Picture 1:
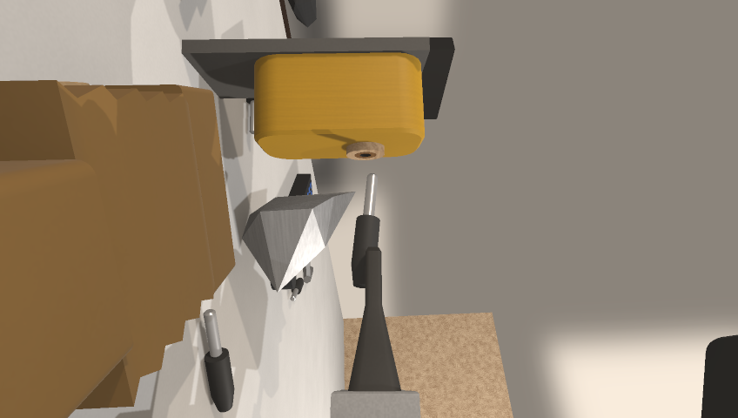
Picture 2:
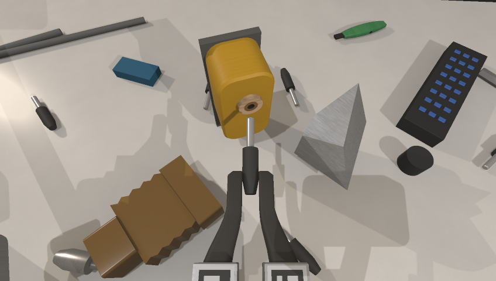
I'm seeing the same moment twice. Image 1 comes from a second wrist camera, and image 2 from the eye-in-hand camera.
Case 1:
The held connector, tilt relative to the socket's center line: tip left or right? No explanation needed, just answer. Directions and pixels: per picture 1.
Right
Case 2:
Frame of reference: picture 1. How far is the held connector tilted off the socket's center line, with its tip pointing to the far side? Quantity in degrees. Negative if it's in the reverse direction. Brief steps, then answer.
If it were straight, the held connector would be seen about 77° from end-on
It's seen about 59° from end-on
Its back end leans 77 - 59 = 18° to the near side, so its tip points to the far side
Answer: 18
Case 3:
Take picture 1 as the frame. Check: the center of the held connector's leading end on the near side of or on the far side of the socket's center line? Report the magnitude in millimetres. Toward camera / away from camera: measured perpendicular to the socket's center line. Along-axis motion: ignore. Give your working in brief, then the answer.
Picture 1: tip at (372, 175), socket at (365, 155)
Picture 2: tip at (250, 117), socket at (251, 106)
Let g be the gap along the axis, d the offset away from picture 1's camera, and s the offset to the right in picture 1
s ≈ 2.4 mm
In picture 1 it looks 7.4 mm out along the axis: 0.96 g + 0.28 d = 7.4
In picture 2 it looks -2.6 mm across the axis (right is positive): 0.98 d + 0.19 s = -2.6
Solving: g = 8.6 mm, d = -3.1 mm
Answer: Near side, 3.1 mm
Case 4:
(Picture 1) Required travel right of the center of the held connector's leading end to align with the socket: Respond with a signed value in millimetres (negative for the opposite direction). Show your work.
Tip at (372, 175), socket at (365, 155)
Gap along the axis ≈ 8.6 mm
Pushed straight in, it lands at (371, 152)
Its miss has a component of 6.4 px right
Scale that way ≈ 2.67 px/mm
Offset = 6.4 / 2.67 = 2.4 mm
Answer: -2.4
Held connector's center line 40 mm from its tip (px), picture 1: (361, 282)
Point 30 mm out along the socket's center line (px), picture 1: (368, 234)
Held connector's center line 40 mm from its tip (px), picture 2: (250, 191)
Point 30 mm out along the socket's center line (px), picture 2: (269, 151)
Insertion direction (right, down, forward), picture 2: [-0.31, -0.84, 0.44]
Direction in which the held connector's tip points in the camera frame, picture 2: [0.00, -0.94, 0.34]
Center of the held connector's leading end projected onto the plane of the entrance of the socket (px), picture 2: (245, 105)
